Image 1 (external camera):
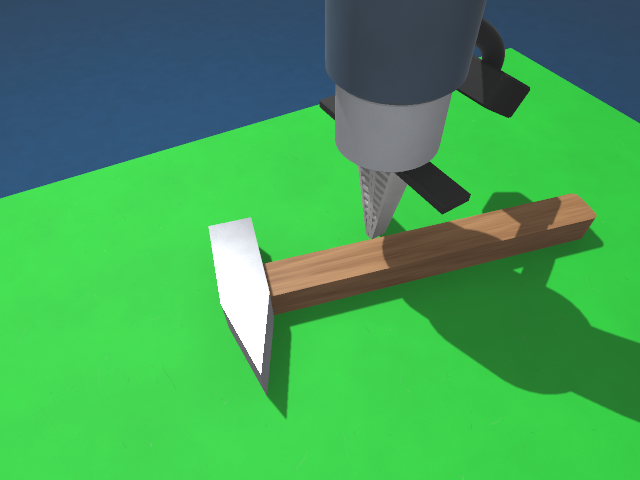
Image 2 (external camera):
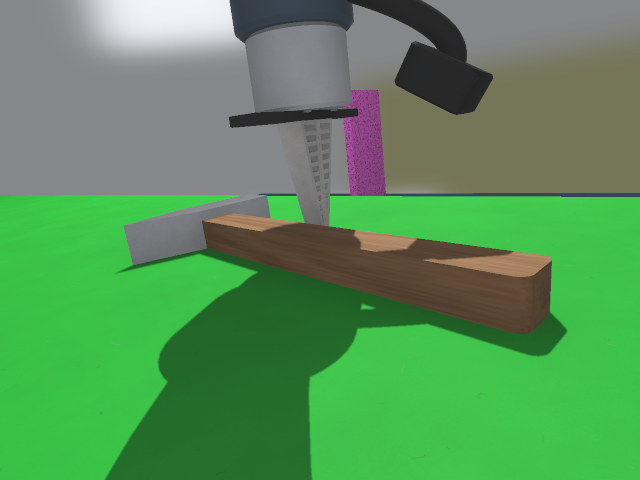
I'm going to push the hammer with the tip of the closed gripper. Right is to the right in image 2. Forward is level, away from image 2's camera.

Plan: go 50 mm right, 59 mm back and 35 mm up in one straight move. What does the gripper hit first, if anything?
Nothing
